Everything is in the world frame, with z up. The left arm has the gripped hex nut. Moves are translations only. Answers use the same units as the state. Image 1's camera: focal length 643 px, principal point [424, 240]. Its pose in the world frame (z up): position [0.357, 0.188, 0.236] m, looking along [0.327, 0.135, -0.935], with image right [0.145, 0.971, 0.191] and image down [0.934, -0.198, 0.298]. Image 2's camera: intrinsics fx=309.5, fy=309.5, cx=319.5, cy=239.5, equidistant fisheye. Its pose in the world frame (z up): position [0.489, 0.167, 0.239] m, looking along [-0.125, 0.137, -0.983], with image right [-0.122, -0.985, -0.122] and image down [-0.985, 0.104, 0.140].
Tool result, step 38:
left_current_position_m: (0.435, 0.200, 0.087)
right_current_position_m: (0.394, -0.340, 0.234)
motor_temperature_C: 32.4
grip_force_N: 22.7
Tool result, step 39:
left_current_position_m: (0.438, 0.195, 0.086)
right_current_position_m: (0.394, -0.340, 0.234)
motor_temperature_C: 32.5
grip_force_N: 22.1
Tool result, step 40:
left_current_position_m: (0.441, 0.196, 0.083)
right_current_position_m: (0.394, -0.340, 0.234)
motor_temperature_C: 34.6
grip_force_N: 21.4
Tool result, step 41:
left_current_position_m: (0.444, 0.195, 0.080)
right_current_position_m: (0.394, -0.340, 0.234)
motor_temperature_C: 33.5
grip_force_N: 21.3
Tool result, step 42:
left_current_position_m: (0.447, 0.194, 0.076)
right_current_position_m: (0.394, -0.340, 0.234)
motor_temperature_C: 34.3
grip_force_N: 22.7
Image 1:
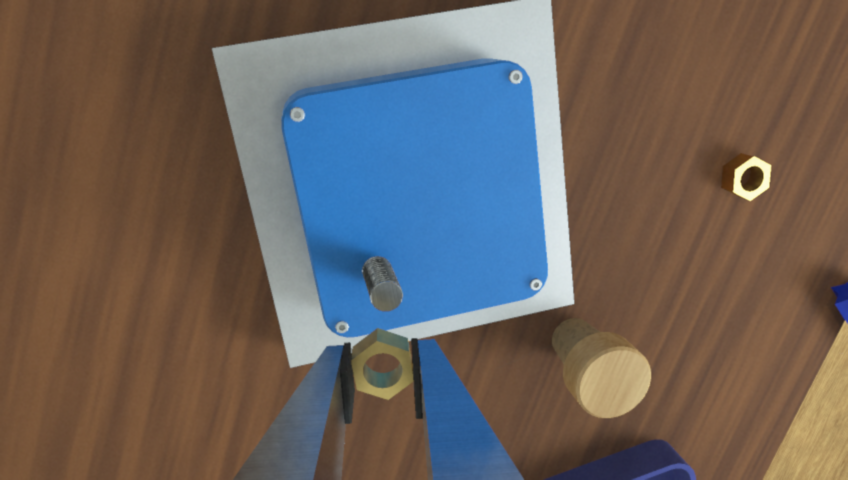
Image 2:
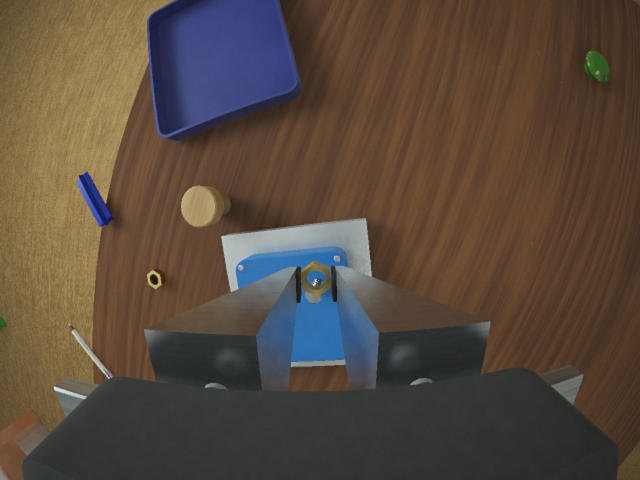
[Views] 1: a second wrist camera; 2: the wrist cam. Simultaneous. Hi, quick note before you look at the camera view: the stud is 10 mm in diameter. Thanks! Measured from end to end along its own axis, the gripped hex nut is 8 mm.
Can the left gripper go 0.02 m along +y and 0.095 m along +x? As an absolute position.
(0.542, 0.214, 0.076)
